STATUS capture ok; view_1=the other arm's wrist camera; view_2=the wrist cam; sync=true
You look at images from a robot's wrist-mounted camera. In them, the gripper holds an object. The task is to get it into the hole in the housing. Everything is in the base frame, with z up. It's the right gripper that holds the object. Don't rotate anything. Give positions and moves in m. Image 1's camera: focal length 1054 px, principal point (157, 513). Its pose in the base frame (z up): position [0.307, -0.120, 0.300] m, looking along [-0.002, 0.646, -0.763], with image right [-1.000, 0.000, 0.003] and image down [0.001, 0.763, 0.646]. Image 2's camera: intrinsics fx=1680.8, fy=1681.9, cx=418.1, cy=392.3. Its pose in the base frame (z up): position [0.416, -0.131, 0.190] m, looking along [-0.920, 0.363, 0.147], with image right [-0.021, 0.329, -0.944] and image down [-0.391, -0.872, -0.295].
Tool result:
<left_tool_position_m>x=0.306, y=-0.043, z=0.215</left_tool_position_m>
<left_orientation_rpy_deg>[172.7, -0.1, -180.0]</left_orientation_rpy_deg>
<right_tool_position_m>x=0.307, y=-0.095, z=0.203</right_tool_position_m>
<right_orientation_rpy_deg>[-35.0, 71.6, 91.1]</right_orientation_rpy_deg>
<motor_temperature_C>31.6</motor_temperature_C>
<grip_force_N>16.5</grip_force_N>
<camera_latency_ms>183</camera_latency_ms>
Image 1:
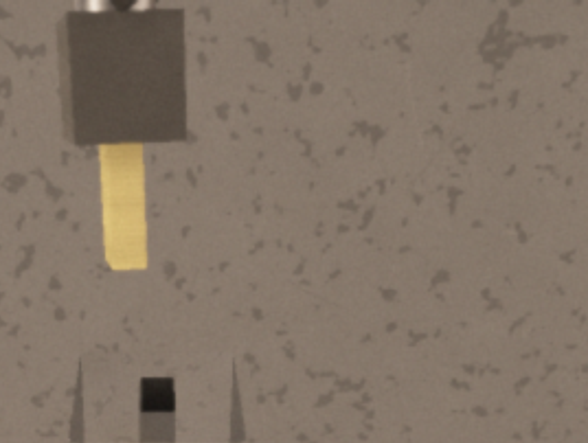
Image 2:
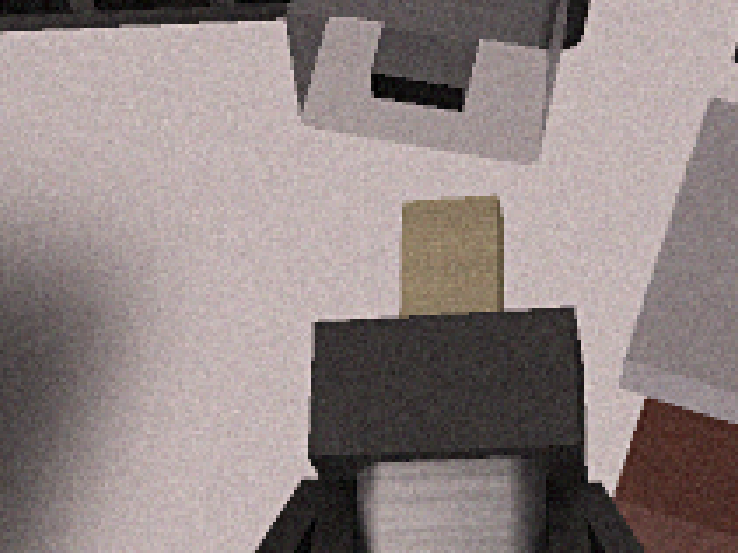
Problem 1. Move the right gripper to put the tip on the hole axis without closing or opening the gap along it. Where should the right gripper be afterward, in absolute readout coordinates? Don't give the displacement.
x=0.304, y=-0.096, z=0.208
